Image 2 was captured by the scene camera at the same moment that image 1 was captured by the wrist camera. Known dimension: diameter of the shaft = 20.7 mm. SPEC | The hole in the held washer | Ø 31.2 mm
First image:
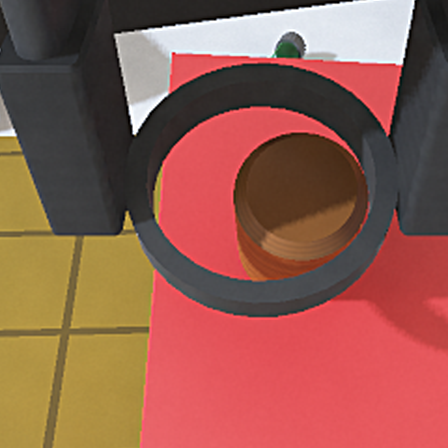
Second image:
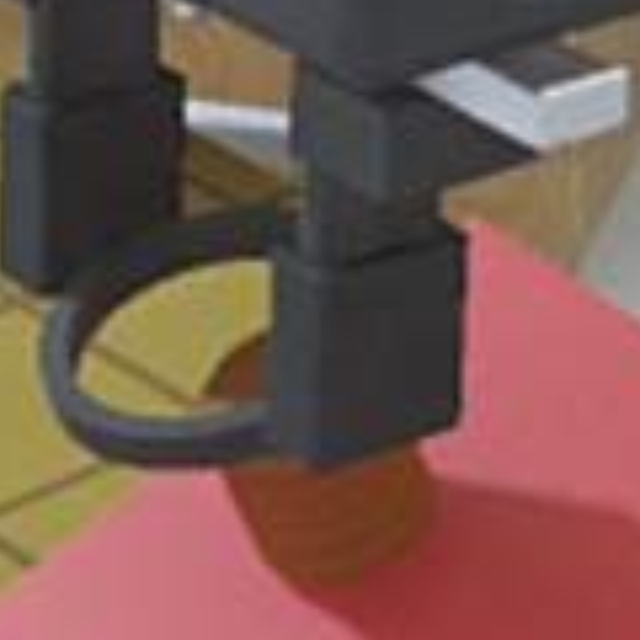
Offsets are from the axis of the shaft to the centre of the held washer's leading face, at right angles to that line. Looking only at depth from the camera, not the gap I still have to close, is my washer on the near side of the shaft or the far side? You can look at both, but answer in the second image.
It's on the far side.
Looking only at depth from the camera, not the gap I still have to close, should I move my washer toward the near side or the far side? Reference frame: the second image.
Toward the near side.
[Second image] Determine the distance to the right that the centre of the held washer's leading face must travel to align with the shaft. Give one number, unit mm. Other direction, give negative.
+4.9
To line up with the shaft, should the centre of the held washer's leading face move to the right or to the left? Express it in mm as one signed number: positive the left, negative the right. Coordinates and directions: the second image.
-4.9
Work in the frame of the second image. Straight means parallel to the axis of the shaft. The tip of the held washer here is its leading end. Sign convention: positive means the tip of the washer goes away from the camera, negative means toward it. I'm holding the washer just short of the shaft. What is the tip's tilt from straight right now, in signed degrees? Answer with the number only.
-2.8
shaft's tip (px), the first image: (301, 188)
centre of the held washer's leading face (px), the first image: (261, 198)
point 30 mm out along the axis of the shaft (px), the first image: (322, 34)
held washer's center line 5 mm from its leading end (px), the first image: (261, 176)
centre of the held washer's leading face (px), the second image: (220, 355)
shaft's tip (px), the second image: (282, 377)
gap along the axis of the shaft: 2.4 mm
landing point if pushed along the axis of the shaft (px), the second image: (227, 371)
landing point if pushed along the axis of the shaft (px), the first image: (261, 206)
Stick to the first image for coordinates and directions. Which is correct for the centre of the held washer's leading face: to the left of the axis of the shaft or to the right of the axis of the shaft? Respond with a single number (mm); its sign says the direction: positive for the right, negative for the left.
-5.8
